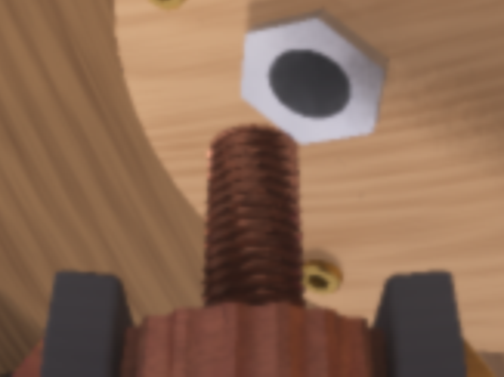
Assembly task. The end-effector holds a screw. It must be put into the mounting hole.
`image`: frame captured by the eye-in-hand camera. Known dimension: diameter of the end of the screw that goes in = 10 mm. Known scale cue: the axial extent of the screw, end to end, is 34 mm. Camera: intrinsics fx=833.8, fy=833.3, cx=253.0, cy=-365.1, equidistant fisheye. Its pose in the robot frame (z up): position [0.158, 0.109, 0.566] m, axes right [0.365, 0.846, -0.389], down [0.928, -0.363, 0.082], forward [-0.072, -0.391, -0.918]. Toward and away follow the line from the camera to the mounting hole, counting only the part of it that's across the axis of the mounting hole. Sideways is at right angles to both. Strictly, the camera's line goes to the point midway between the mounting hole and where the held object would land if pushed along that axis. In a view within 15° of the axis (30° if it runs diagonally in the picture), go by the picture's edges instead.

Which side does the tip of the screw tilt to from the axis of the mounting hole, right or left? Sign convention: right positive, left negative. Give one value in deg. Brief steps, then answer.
Tip at (253, 147)
20 mm back along its center line: (253, 306)
If it were straight, that would be at (168, 264)
The difference has a component of 95.4 px right
At about 10.58 px/mm, that's 95.4 / 10.58 = 9.0 mm
Its back end leans asin(9.0 / 20) = 27° that way, so its tip points left
So: -27
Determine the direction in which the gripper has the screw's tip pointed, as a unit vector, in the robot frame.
[-0.39, -0.24, -0.89]
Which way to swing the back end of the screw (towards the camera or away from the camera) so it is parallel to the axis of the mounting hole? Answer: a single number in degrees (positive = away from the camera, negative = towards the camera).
-6
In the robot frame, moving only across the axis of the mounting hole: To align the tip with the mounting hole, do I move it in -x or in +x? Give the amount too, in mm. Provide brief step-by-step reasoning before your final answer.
Move right ≈ 1.3 mm, along [0.74, 0.68, 0.00]
Move away from the camera ≈ -2.6 mm, along [0.68, -0.74, 0.00]
x: 1.3 × 0.74 + -2.6 × 0.68 = -0.8 mm
So: -x, 0.8 mm
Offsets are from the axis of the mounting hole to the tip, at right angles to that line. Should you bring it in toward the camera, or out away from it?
In toward the camera
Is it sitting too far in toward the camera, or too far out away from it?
Too far out away from it
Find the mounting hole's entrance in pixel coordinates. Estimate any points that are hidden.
(309, 84)
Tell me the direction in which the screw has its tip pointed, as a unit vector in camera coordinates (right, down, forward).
[0.00, -0.35, 0.94]
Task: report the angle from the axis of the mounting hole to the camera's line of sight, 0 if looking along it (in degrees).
40 degrees
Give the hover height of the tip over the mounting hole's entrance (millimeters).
11.5 mm
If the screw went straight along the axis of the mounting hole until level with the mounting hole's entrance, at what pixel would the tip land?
(290, 92)
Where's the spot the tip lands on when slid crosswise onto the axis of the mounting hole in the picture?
(273, 139)
